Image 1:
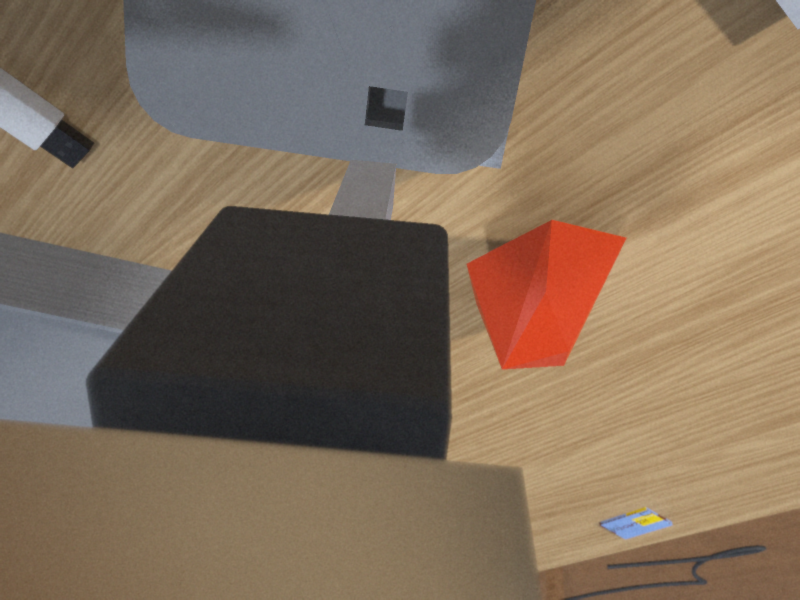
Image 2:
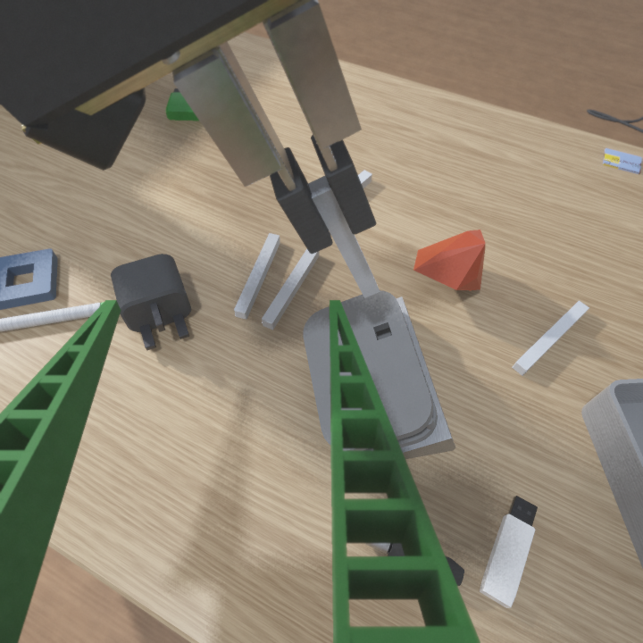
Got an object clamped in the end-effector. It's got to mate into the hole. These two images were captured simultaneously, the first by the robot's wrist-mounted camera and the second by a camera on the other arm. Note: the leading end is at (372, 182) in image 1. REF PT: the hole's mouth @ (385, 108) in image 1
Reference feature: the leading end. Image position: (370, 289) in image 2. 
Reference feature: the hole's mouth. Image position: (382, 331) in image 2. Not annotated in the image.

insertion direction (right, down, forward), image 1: [0.05, -0.46, 0.89]
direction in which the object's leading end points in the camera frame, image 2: [0.34, 0.46, 0.82]
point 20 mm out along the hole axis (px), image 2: (374, 315)
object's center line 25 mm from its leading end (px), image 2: (356, 261)
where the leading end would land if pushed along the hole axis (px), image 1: (388, 126)
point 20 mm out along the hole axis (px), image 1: (379, 129)
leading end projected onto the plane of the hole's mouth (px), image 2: (388, 327)
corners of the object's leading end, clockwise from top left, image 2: (361, 286), (374, 281), (378, 291), (365, 297)
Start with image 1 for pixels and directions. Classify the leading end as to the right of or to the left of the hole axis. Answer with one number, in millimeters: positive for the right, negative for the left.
+0.5
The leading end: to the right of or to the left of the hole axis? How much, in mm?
0.5 mm right
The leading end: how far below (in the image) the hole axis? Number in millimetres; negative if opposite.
+4.3
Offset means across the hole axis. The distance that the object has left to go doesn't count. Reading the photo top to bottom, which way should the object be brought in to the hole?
Toward the top
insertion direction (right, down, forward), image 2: [0.34, 0.46, 0.82]
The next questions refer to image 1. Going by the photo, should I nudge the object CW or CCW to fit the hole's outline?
Nudge it 3° CW.
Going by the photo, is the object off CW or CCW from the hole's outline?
It's off 3° CCW.
